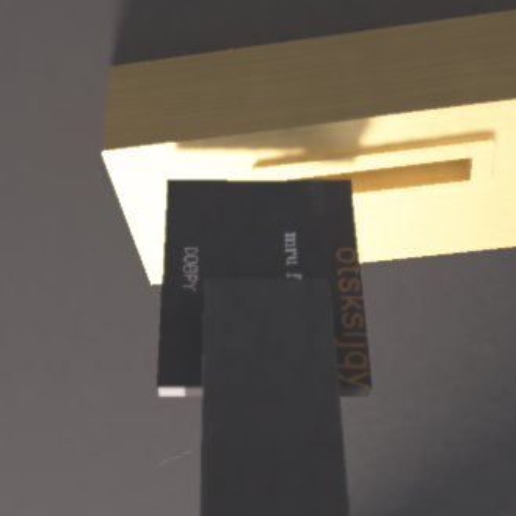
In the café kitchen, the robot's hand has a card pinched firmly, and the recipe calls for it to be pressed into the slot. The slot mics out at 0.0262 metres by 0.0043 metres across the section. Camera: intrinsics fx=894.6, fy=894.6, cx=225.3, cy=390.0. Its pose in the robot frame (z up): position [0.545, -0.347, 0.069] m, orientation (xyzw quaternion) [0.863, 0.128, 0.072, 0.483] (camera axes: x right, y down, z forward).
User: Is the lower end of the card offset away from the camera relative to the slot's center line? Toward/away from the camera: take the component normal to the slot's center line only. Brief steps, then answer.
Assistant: Leading end at (258, 184), slot at (371, 180)
Gap along the axis ≈ 2.5 mm
Pushed straight in, it lands at (258, 170)
Its miss has a component of 21.7 px toward the camera
Scale that way ≈ 5.43 px/mm
Offset = 21.7 / 5.43 = 4.0 mm
So: no
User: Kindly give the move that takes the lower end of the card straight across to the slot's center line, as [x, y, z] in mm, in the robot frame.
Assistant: [15.2, 2.6, 0.0]
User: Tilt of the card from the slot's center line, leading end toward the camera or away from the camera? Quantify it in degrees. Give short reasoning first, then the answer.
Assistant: If it were straight, the card would be seen about 45° from end-on
It's seen about 45° from end-on
Its tail end leans 45 - 45 = 0°
So: 0°
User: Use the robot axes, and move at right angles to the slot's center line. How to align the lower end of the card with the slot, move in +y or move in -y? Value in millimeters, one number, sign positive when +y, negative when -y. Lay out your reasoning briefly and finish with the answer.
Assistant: Move right ≈ 14.9 mm, along [0.91, 0.42, 0.00]
Move away from the camera ≈ 4.0 mm, along [0.42, -0.91, 0.00]
y: 14.9 × 0.42 + 4.0 × -0.91 = 2.6 mm
So: 2.6
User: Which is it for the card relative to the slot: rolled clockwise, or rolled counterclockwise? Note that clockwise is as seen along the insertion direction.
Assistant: clockwise
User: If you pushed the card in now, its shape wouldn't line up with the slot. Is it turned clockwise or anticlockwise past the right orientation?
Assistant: It's turned clockwise past it.
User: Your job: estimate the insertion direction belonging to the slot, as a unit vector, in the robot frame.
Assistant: [0.00, 0.00, -1.00]
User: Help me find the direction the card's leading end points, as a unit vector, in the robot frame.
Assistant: [0.00, 0.00, -1.00]
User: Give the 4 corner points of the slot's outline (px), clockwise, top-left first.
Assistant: (272, 180), (472, 157), (470, 180), (276, 202)
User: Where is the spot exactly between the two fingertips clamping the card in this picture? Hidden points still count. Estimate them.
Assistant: (263, 324)
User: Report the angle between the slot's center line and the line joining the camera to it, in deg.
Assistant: 46°
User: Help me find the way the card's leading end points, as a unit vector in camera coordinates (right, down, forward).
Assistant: [0.00, -0.85, 0.52]
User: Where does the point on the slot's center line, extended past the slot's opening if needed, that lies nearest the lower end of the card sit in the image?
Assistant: (373, 194)
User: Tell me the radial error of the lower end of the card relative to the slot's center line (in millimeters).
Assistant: 15.4 mm
